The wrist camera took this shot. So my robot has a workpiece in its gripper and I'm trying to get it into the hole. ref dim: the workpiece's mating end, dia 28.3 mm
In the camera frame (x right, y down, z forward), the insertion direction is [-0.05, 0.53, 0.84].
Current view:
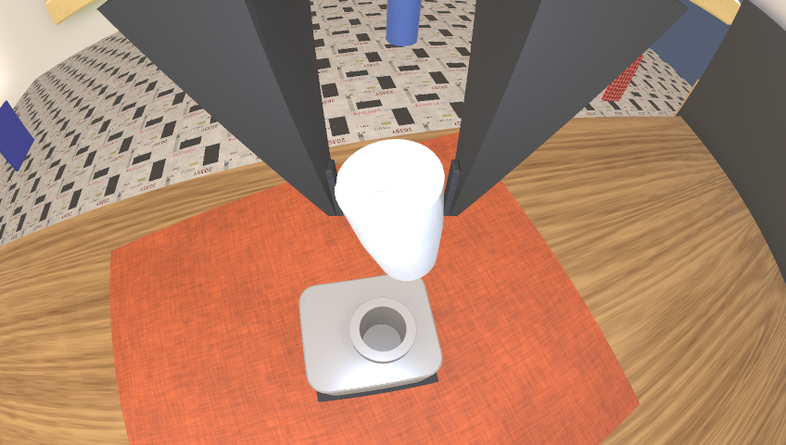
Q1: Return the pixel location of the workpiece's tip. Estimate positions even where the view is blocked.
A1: (407, 253)
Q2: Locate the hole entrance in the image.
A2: (382, 328)
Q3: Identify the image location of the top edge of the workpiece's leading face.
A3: (407, 228)
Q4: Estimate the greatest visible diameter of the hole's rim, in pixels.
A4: 47 px
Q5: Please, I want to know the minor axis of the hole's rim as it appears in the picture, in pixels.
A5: 45 px
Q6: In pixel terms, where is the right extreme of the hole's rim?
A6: (406, 328)
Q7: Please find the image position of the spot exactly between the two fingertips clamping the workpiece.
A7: (392, 210)
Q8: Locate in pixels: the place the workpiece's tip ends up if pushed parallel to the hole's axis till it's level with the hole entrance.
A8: (395, 312)
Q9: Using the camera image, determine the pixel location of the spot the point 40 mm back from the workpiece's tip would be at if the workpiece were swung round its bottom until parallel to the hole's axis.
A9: (420, 189)
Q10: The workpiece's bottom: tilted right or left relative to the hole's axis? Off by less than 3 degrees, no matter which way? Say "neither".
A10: Right
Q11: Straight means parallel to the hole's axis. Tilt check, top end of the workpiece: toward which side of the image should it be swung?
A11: Right
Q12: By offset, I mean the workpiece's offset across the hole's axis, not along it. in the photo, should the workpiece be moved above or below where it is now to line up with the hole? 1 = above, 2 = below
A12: 2
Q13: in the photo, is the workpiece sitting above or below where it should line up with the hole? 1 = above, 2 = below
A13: 1
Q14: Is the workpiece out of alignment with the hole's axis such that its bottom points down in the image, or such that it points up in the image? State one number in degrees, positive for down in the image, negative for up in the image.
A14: -0.6
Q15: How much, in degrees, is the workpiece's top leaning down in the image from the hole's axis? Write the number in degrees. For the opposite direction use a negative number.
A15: 0.6
